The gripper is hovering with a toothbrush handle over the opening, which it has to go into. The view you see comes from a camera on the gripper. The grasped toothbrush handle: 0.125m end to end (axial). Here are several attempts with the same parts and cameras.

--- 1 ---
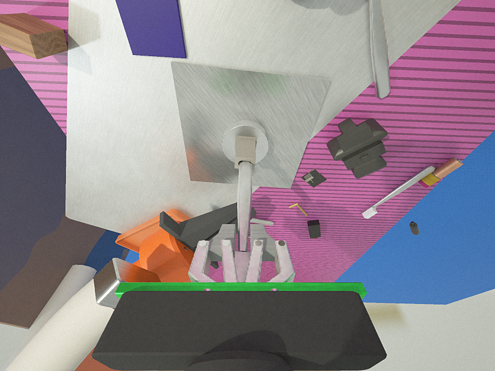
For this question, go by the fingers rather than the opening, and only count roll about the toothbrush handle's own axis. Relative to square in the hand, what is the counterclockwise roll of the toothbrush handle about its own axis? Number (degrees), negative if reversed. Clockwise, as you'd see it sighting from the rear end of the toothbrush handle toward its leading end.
-6
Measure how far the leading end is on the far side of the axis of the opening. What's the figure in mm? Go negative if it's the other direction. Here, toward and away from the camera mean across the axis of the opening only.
-1.6
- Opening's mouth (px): [244, 163]
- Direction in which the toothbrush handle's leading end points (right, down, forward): [0.02, -0.71, 0.71]

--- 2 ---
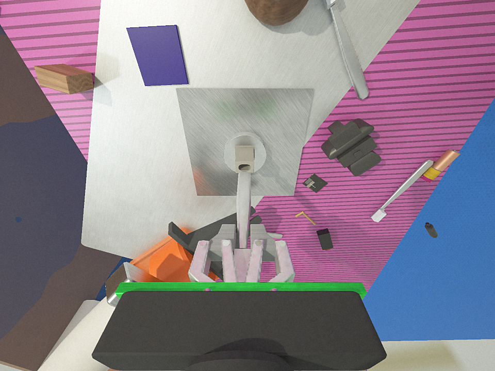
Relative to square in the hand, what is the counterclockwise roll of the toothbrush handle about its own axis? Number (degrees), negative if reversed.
0
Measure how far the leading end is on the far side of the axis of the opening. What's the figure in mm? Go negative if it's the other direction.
0.0
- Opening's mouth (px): [244, 167]
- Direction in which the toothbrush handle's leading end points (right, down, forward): [0.00, -0.59, 0.81]

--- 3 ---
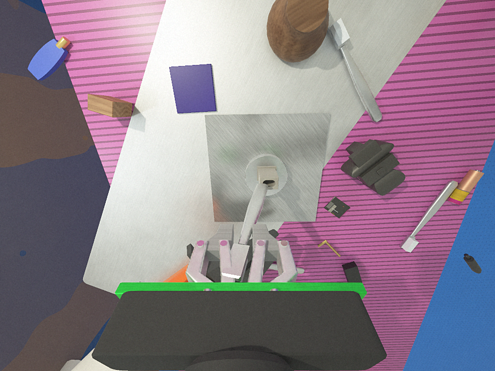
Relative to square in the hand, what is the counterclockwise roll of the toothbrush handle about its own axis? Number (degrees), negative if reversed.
0
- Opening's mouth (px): [269, 183]
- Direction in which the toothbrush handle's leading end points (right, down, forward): [0.21, -0.42, 0.88]
